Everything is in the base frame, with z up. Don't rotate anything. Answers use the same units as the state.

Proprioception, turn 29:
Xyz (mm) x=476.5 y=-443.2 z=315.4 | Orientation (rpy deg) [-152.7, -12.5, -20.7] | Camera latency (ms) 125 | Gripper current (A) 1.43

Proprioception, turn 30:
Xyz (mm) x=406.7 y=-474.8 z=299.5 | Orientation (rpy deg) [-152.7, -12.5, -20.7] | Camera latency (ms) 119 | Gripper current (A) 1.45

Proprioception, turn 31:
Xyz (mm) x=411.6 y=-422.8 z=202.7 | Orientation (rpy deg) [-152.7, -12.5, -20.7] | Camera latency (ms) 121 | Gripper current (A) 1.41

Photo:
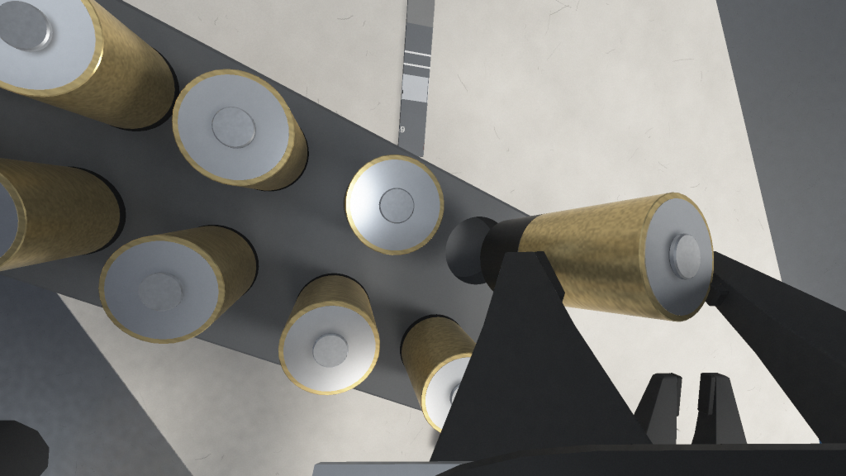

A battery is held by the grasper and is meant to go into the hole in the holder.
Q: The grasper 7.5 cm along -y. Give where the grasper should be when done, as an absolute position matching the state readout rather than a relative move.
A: x=411.6 y=-497.8 z=202.7
